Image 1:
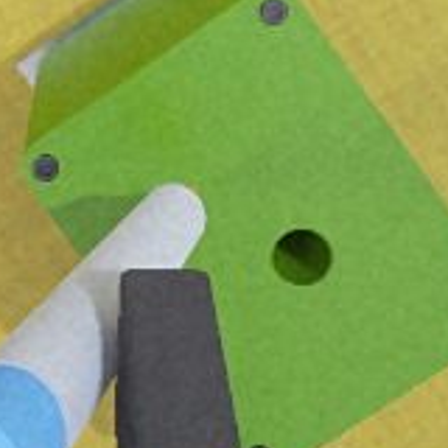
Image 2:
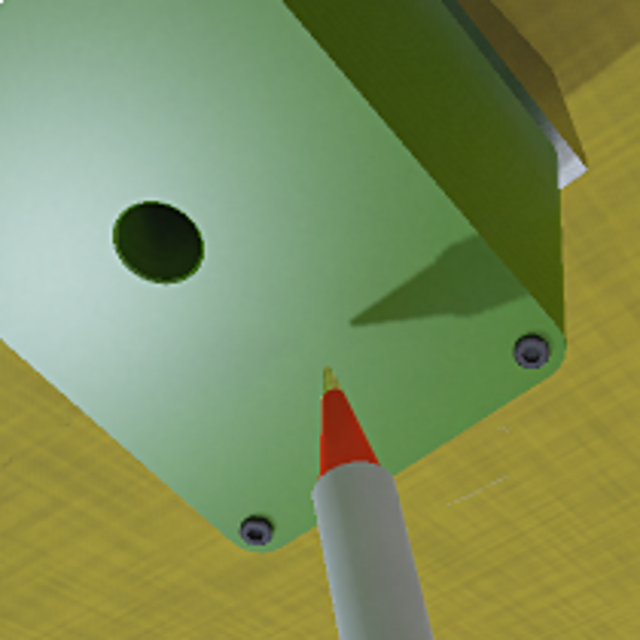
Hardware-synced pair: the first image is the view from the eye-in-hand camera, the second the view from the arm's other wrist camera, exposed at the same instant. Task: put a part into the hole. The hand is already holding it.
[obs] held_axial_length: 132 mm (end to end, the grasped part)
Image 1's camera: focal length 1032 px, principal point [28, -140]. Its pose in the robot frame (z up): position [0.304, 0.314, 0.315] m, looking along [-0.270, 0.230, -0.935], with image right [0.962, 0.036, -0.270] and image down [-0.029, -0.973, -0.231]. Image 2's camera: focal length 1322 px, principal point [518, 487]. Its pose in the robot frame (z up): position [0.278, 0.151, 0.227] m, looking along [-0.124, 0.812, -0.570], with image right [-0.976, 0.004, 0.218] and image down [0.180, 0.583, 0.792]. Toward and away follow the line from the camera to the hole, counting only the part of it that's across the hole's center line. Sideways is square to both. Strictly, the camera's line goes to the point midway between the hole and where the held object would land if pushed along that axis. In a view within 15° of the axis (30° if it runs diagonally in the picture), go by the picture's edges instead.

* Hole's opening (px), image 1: [302, 258]
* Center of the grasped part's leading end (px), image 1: [193, 190]
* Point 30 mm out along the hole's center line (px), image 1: [337, 336]
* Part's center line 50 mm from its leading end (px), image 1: [147, 249]
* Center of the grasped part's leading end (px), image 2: [327, 369]
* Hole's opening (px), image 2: [158, 243]
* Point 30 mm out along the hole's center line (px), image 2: [104, 350]
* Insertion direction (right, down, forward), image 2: [0.01, -0.60, 0.80]
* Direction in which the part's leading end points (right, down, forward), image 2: [-0.24, -0.72, 0.65]
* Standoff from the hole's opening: 7.3 mm
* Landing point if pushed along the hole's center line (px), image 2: [333, 343]
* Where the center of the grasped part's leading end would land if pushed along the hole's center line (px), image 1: [189, 176]

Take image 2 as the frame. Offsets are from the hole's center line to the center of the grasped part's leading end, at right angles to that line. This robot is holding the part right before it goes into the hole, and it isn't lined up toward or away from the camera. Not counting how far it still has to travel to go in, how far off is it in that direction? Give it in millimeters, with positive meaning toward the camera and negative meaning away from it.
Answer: -5.4 mm

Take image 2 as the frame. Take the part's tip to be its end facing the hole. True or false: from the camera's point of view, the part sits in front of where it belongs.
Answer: False

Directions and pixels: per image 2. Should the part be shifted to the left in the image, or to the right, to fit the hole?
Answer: It should be shifted to the left.

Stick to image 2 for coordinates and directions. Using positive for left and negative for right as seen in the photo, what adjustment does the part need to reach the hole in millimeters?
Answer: +28.4 mm

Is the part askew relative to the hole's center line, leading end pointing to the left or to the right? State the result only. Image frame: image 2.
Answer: Left

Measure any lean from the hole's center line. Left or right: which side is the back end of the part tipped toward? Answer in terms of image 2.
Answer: Right

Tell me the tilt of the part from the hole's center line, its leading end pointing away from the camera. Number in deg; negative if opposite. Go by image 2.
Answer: -4

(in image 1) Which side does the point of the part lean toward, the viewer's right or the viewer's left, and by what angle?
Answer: The viewer's right, 9°

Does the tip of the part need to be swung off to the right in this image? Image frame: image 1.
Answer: No.
